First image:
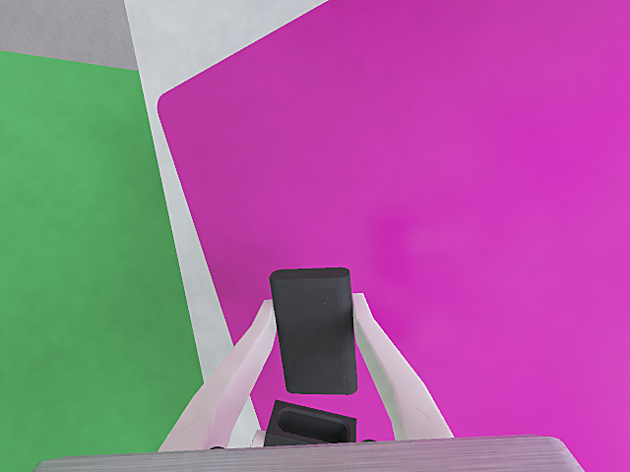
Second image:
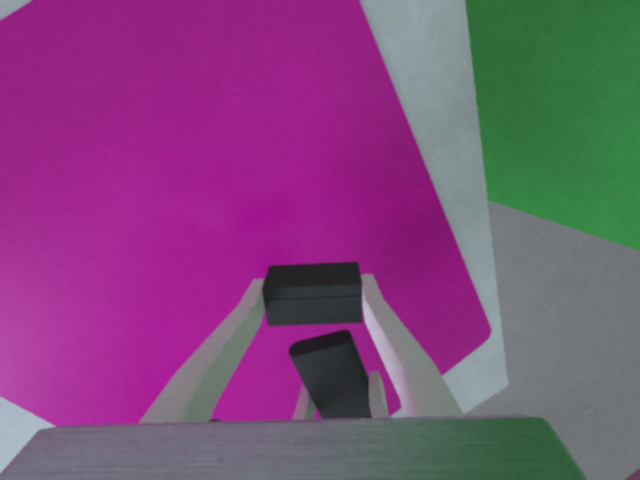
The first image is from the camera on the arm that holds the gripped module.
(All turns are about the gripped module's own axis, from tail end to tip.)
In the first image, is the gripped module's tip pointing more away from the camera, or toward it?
away

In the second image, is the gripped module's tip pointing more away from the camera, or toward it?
toward

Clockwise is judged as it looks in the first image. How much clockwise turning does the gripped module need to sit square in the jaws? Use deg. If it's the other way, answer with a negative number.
-6
